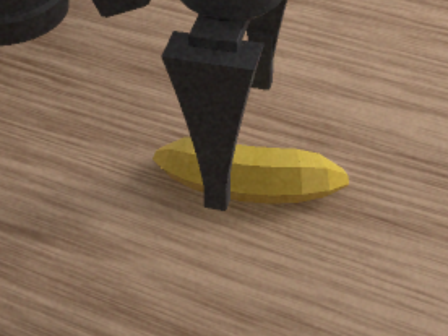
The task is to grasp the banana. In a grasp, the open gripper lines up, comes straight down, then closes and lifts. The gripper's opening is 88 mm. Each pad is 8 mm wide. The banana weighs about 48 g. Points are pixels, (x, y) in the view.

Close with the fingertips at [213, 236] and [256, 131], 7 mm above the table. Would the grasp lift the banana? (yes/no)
yes
